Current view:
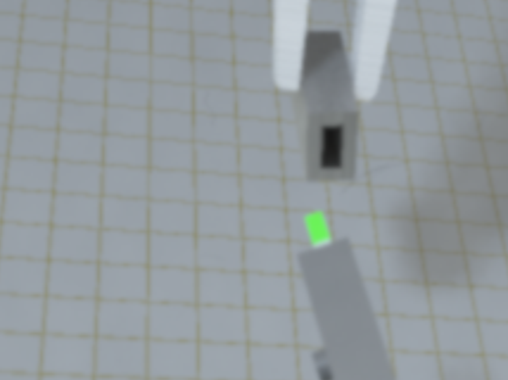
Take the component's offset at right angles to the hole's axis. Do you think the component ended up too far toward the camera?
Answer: Yes

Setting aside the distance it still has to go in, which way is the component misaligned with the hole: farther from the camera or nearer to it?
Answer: Nearer

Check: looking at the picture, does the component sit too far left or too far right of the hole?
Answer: Too far left

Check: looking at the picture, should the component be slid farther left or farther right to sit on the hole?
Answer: Farther right

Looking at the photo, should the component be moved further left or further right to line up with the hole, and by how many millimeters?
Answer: Further right, 4.6 mm

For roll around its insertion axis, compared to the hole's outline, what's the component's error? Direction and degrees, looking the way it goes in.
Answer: Counterclockwise 17°

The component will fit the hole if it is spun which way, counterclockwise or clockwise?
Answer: clockwise

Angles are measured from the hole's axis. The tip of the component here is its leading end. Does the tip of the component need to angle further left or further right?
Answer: Further right
